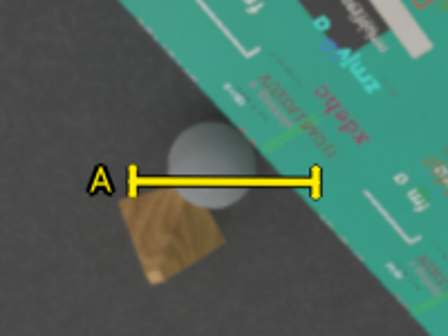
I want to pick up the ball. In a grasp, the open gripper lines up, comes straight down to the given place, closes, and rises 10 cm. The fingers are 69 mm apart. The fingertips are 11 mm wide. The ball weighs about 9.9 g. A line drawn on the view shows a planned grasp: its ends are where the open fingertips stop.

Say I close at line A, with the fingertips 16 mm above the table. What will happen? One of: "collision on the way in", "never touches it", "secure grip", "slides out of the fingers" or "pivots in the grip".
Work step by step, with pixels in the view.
Open fingertips: (132, 181) and (315, 182)
Way in: clear.
The fingers overlap it by 16 mm from their tips.
Width at the pads: 31 mm
Once gripped, the pads press on it about 10° from head-on.
Weight: about 9.9 g
Center of mass: (212, 165), 8 mm horizontally from the middle of where it's gripped
The pads can hold that.
Answer: secure grip
